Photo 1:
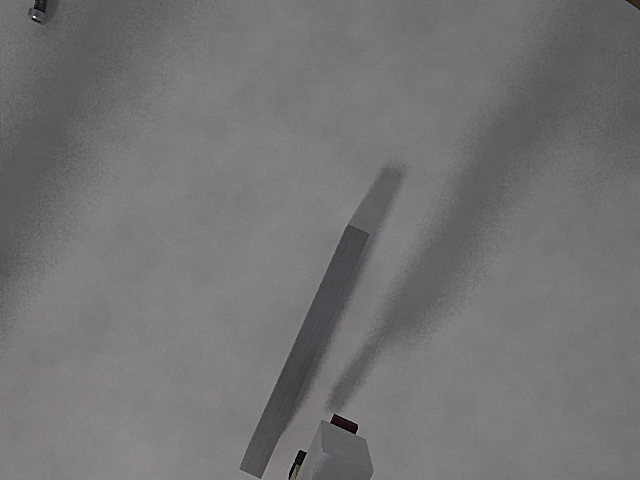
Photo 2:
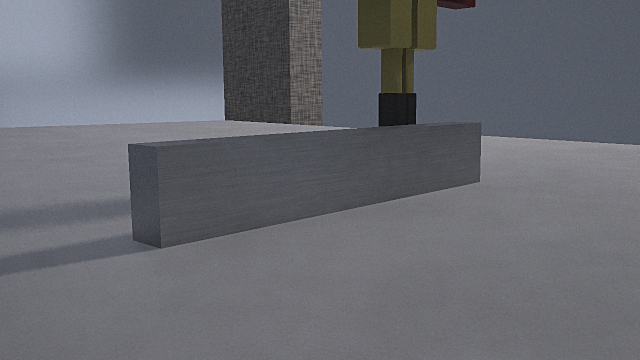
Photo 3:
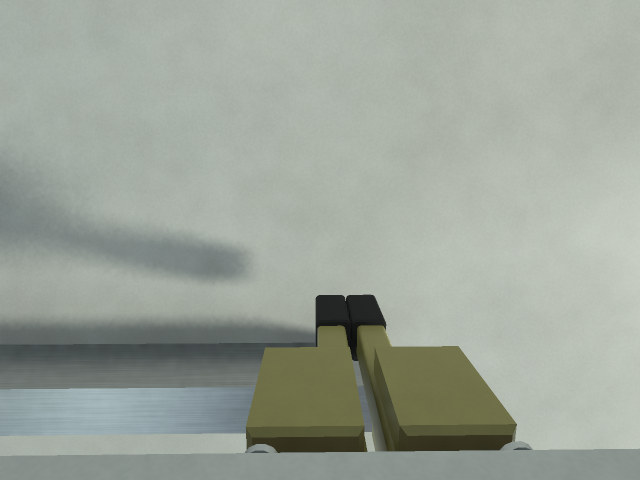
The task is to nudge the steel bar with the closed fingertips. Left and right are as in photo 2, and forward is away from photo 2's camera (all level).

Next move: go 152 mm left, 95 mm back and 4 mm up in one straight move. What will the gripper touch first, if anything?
Nothing
